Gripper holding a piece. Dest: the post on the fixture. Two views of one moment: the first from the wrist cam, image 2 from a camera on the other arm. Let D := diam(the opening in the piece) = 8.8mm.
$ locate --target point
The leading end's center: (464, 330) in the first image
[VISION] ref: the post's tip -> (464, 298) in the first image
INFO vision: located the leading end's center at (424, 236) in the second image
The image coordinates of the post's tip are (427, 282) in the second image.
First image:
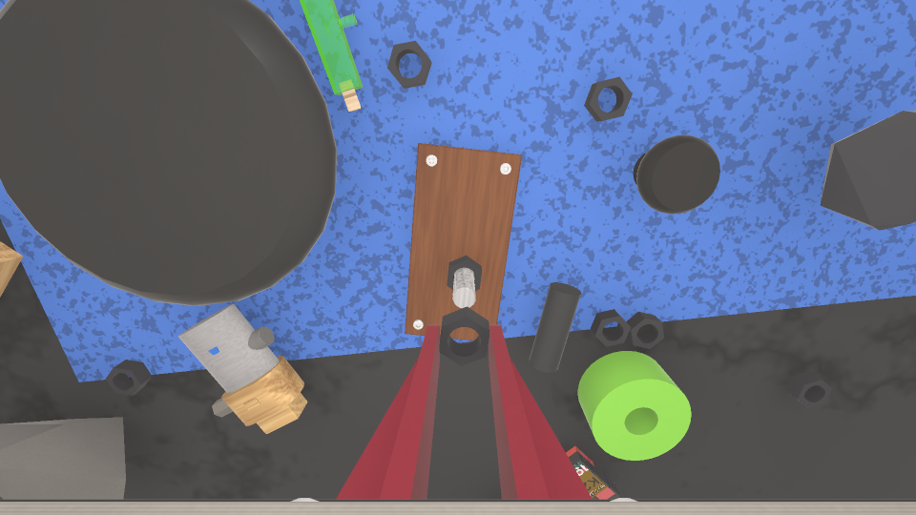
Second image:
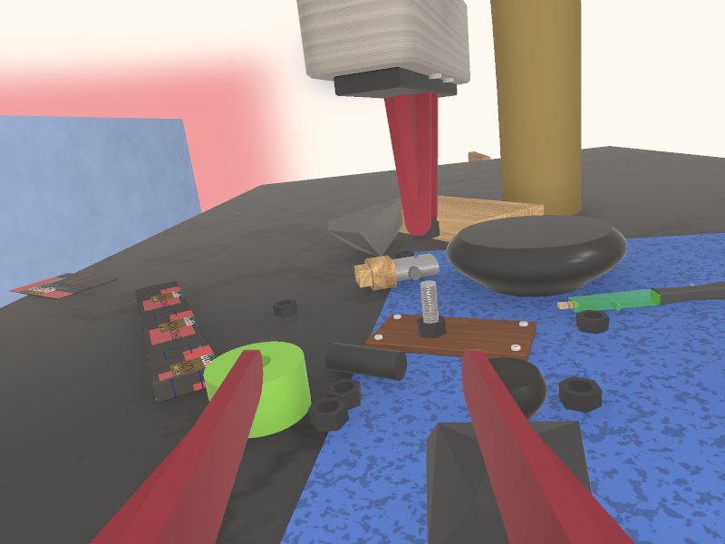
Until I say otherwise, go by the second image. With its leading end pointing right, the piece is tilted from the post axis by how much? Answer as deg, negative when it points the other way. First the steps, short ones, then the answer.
Leading end at (424, 236)
10 mm back along its center line: (423, 215)
If it were straight, that would be at (422, 215)
The difference has a component of 0.1 px right
At about 2.16 px/mm, that's 0.1 / 2.16 = 0.0 mm
Its rear end leans asin(0.0 / 10) = 0° that way
=> 0
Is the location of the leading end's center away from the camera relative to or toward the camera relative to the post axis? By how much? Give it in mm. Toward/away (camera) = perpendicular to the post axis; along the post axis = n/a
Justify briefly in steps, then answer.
The second image: leading end at (424, 236), post at (427, 282)
The first image: leading end at (464, 330), post at (464, 298)
Let g be the gap along the axis, d the offset away from the second image's camera, and s the offset to the right in the second image
s ≈ 0.2 mm
In the second image it looks 22.0 mm out along the axis: 0.95 g + 0.31 d = 22.0
In the first image it looks 0.0 mm across the axis (right is positive): -0.98 d - 0.21 s = 0.0
Solving: g = 23.2 mm, d = 0.0 mm
=> 0.0 mm
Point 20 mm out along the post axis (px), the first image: (464, 325)
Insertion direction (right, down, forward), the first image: [0.00, -0.31, 0.95]
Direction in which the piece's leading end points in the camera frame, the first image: [0.00, -0.30, 0.95]
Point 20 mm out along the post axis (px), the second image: (424, 242)
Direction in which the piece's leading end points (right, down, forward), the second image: [0.11, 0.95, 0.28]
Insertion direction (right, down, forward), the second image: [0.11, 0.95, 0.28]
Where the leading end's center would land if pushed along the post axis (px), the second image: (428, 282)
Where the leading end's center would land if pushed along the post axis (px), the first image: (464, 297)
